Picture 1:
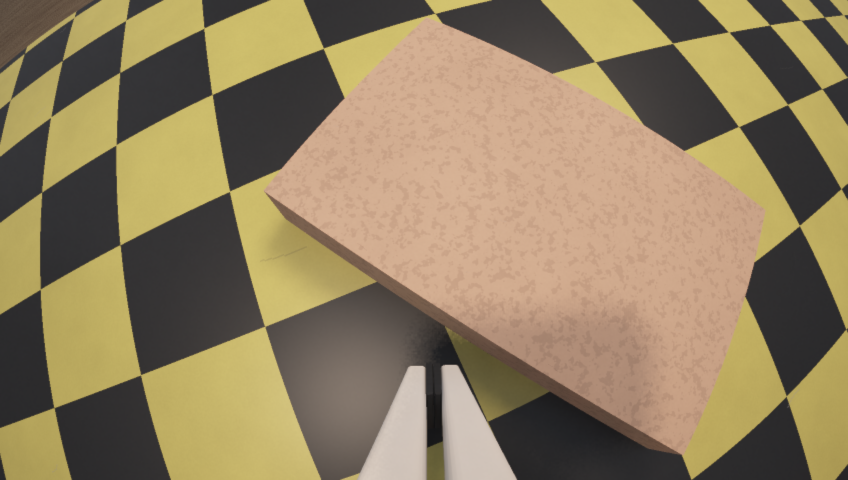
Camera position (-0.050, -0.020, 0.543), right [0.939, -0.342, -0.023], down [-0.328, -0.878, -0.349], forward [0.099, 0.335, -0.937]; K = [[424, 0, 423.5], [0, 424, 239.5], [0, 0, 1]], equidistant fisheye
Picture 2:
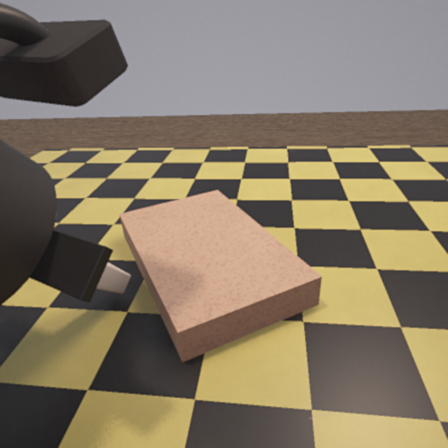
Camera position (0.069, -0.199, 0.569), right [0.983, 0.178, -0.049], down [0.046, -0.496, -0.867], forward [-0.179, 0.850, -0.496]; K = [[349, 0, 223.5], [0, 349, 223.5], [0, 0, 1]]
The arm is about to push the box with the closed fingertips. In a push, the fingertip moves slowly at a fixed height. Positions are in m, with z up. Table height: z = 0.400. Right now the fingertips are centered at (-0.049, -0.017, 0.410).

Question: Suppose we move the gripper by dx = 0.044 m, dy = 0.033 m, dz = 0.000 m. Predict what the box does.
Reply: It slides along with almost no turn.

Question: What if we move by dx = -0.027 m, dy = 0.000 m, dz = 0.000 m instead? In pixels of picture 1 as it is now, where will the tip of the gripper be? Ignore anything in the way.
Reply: (352, 408)

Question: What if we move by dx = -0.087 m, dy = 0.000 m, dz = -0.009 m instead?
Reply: (205, 448)

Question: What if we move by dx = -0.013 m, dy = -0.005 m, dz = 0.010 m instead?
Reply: (396, 412)
